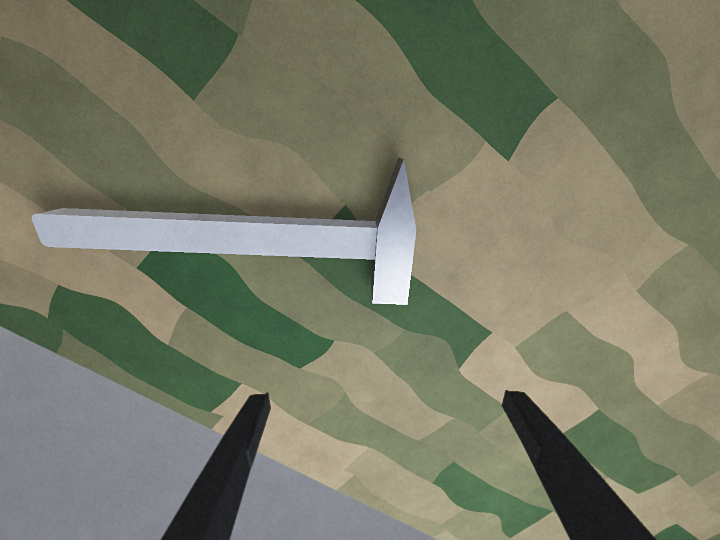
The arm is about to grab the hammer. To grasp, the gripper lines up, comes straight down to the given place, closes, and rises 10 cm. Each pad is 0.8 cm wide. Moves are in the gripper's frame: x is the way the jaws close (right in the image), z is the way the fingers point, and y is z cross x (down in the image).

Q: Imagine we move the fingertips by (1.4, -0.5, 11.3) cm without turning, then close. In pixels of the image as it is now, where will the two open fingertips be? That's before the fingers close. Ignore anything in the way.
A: (331, 268) and (452, 267)

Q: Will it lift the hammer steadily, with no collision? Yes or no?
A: Yes
